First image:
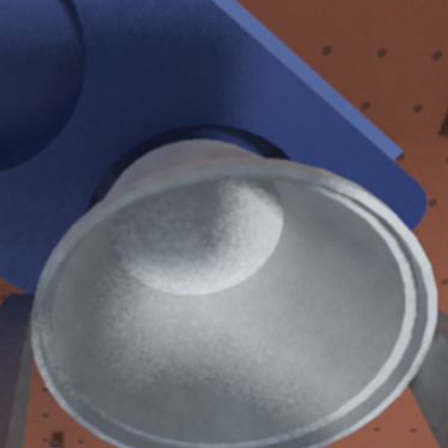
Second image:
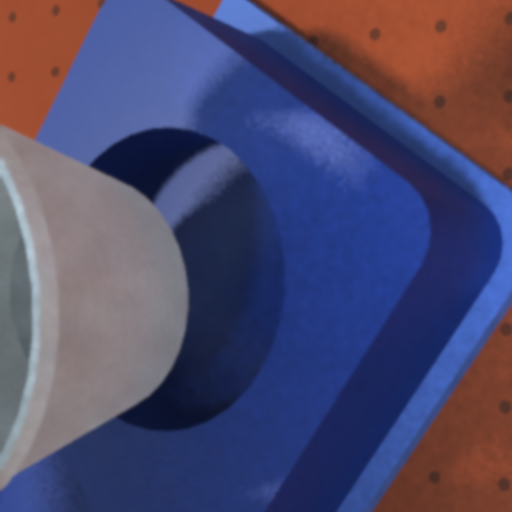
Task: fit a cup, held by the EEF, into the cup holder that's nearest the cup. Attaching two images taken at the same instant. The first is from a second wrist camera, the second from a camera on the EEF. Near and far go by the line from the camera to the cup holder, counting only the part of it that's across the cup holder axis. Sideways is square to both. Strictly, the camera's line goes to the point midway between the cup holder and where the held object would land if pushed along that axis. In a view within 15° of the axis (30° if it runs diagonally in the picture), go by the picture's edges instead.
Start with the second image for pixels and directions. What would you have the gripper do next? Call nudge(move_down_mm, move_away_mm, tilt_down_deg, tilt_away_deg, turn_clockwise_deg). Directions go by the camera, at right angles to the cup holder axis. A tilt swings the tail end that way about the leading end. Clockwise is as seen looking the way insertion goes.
nudge(-2.4, -5.0, -2, 0, 0)
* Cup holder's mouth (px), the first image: [196, 229]
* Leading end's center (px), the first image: [193, 224]
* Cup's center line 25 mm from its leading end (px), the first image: [220, 323]
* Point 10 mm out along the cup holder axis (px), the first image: [207, 260]
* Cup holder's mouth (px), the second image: [158, 279]
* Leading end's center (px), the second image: [95, 295]
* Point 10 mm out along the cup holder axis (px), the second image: [100, 277]
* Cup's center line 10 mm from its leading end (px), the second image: [29, 298]
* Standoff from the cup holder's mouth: 6 mm
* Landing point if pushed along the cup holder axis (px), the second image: [131, 295]
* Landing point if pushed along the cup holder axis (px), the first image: [187, 206]
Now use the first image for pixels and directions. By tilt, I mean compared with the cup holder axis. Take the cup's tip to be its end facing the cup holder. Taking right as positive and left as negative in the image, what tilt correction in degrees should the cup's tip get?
-2°
